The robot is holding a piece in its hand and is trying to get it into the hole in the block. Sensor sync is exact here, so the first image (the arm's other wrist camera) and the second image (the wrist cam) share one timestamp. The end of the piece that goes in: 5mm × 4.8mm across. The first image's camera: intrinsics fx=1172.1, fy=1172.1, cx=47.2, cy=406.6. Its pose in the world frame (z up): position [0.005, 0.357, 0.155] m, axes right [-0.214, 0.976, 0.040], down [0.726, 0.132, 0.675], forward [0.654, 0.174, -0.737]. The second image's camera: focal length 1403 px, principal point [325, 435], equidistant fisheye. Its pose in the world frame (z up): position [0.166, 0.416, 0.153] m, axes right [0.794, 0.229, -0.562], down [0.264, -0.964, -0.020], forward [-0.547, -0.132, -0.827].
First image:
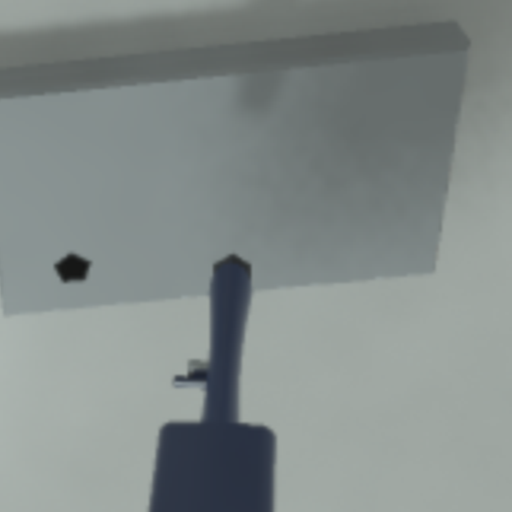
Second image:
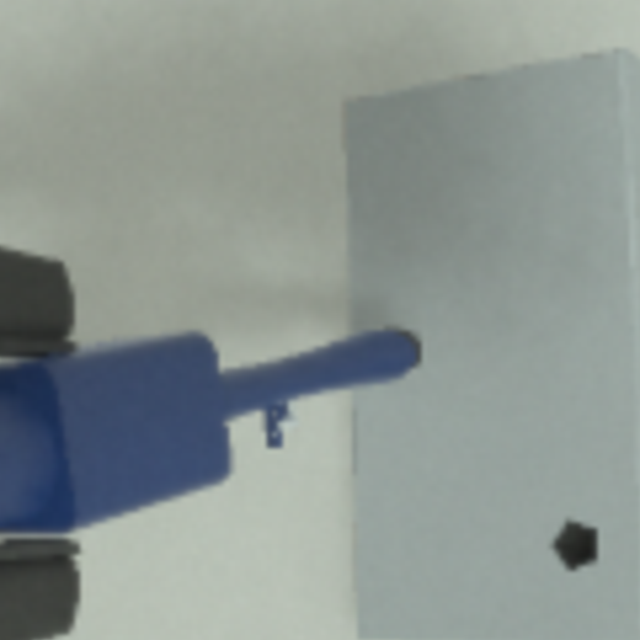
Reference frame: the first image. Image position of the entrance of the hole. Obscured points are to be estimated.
[72, 268]
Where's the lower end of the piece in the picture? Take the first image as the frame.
[232, 268]
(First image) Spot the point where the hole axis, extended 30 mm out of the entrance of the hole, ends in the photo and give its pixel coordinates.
[85, 399]
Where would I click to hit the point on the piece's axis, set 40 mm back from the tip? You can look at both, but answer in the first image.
[215, 476]
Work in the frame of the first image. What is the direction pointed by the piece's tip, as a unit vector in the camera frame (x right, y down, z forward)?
[0.16, -0.66, 0.73]
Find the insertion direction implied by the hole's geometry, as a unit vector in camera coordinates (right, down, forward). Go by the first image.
[-0.04, -0.68, 0.74]
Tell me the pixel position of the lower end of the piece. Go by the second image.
[404, 349]
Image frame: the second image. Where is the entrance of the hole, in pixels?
[576, 545]
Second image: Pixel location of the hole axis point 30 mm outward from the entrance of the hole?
[446, 560]
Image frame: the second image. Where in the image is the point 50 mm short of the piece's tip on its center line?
[66, 435]
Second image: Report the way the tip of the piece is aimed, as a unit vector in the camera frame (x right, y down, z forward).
[0.57, -0.18, 0.80]
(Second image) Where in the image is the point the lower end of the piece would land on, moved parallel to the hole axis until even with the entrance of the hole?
[486, 361]
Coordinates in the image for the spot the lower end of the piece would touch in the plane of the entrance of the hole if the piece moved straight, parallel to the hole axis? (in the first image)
[212, 194]
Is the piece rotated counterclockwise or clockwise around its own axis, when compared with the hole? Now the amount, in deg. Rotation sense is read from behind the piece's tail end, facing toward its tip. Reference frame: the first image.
Hard to tell from this view: somewhere between 13 degrees clockwise and 15 degrees counterclockwise. A closer look or another angle would help.
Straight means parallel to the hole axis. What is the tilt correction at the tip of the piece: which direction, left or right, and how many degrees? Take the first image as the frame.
Left, 11°
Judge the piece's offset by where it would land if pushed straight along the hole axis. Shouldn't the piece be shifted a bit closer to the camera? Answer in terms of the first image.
No
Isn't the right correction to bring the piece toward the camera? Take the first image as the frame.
No
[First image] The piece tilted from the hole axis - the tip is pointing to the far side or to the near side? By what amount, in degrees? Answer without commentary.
Far side, 3 degrees
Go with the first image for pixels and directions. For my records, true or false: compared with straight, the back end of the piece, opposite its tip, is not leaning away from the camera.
True
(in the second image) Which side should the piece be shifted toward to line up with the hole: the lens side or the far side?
the lens side
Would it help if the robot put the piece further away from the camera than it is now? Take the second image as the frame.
No
